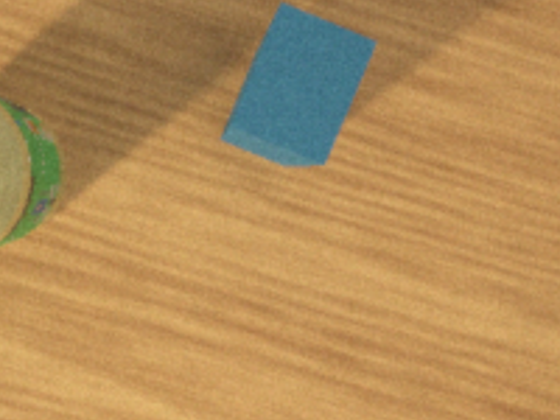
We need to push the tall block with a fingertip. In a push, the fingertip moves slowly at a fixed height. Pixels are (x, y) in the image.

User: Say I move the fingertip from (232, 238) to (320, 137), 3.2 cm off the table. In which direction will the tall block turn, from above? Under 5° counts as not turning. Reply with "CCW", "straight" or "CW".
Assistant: CCW
